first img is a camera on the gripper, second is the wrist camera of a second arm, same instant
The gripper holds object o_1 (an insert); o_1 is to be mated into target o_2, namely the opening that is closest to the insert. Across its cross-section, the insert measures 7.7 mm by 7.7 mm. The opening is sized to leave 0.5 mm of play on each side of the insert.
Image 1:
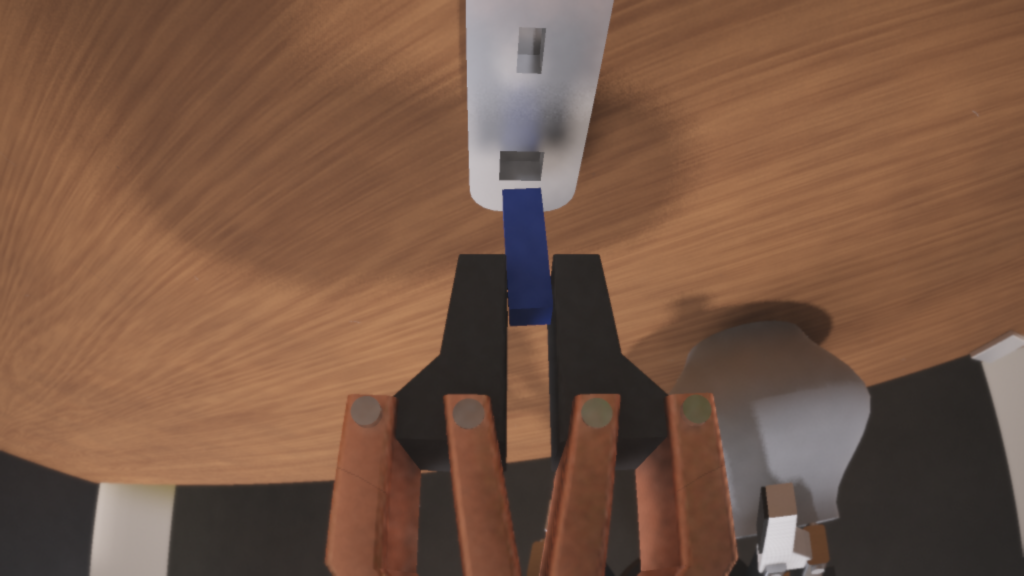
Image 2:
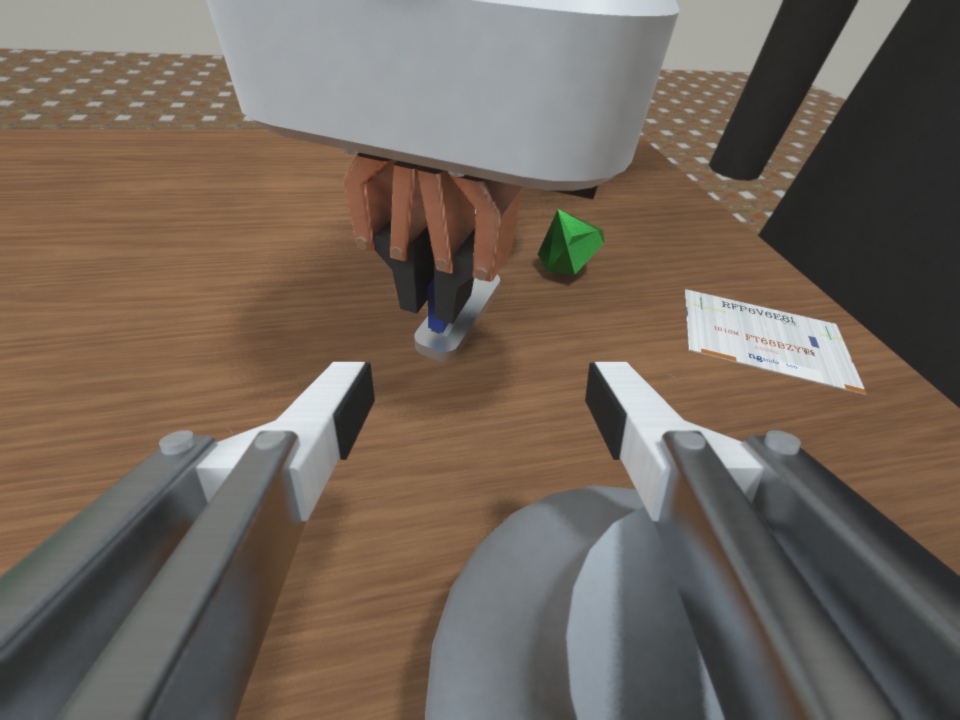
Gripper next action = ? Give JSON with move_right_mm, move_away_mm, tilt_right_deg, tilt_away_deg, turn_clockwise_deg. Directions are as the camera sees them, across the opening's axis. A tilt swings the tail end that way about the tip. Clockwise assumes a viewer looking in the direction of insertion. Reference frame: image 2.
{"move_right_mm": 1.7, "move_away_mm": 3.7, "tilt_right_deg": -1, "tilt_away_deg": 4, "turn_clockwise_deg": 3}
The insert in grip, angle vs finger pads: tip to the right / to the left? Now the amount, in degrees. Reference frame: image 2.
Can't tell exactly from this view: somewhere between 8.0 deg left and 28.0 deg right. I'd look again from closer, or from another side.
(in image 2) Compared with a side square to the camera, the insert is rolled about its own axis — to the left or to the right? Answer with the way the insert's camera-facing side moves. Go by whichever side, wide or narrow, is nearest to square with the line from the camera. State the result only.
left
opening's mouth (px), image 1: (521, 166)
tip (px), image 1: (521, 200)
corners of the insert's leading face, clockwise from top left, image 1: (502, 189), (541, 187), (539, 210), (502, 211)
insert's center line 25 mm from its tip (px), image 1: (530, 312)
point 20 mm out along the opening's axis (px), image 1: (524, 246)
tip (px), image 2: (438, 325)
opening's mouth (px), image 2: (442, 328)
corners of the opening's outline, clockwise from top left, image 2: (438, 320), (454, 325), (446, 336), (430, 330)
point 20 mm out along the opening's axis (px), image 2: (442, 296)
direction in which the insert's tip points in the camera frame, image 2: [-0.09, 0.61, 0.79]
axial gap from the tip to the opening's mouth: 5.6 mm
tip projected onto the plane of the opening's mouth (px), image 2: (438, 333)
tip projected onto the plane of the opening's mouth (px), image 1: (520, 179)
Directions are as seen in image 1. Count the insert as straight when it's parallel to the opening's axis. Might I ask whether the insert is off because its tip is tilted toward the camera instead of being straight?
Yes
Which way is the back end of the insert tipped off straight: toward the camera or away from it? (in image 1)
The back end is tipped away from the camera.
